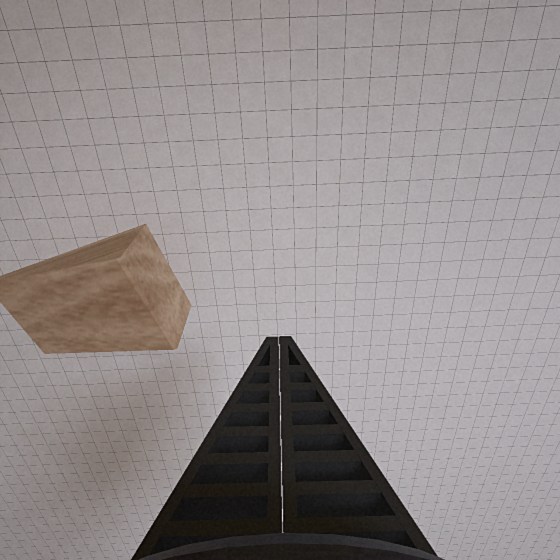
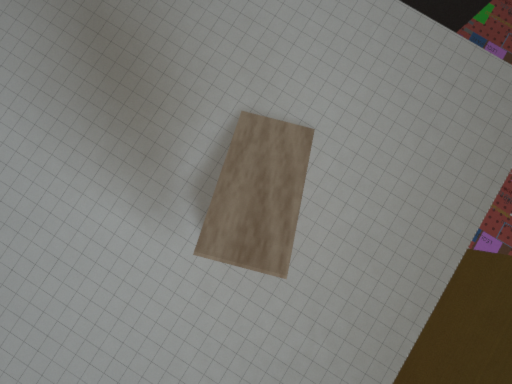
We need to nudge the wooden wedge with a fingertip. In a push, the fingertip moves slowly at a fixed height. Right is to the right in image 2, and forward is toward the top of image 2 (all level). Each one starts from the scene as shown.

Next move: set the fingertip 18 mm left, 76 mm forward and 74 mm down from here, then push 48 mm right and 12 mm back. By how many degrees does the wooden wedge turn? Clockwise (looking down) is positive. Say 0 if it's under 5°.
-31

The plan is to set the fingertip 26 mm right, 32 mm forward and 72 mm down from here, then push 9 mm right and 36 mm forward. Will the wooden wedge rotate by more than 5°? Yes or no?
No

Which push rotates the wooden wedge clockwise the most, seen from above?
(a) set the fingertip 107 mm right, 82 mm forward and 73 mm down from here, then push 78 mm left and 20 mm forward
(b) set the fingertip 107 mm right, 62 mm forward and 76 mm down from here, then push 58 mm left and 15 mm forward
(b)

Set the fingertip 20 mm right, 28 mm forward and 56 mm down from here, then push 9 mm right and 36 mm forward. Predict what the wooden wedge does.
It slides along with almost no turn.

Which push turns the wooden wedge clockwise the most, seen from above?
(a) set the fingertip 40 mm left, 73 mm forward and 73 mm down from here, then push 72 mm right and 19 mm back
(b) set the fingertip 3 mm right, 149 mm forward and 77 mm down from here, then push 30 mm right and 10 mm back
(b)

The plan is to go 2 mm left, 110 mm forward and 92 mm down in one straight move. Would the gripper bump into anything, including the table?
Yes

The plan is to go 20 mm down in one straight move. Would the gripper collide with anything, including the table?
No

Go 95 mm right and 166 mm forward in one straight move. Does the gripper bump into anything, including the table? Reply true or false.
false
